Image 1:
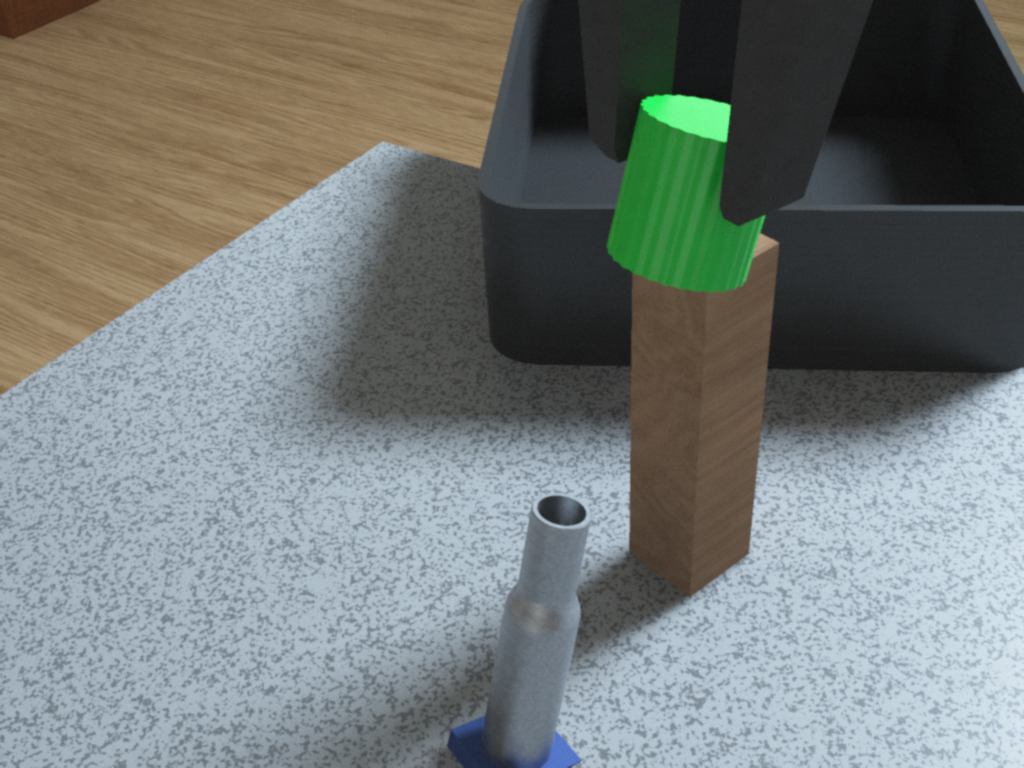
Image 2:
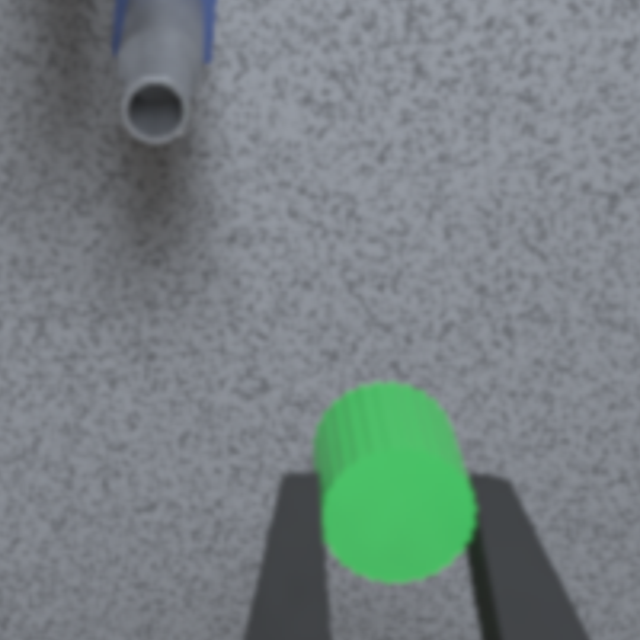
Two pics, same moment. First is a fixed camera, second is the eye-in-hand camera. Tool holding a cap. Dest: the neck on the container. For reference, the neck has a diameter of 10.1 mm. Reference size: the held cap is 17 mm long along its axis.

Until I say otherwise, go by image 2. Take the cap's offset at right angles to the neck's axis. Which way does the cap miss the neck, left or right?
right
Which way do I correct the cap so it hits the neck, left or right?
left
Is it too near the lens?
No
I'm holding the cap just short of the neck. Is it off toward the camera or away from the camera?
It's off away from the camera.
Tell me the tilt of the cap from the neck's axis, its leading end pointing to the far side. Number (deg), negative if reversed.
4
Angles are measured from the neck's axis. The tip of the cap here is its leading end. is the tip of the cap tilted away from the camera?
yes
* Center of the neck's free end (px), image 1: x=561, y=510
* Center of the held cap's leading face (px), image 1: x=676, y=261
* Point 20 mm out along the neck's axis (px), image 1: x=581, y=408
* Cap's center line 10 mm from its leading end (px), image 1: x=698, y=179
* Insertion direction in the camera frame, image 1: [-0.13, 0.85, 0.51]
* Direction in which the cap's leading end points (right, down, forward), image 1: [-0.18, 0.87, 0.46]
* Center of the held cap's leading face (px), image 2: x=383, y=446
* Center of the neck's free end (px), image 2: x=155, y=110
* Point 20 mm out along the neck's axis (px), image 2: x=150, y=158
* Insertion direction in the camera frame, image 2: [0.03, -0.47, 0.88]
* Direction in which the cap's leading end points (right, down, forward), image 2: [0.03, -0.41, 0.91]
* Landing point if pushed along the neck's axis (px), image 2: x=344, y=237
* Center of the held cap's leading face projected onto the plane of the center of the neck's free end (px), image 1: x=587, y=658
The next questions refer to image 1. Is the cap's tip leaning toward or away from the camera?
It's leaning toward the camera.
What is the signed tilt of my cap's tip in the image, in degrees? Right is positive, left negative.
-2°
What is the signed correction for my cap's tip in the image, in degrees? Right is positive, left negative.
2°
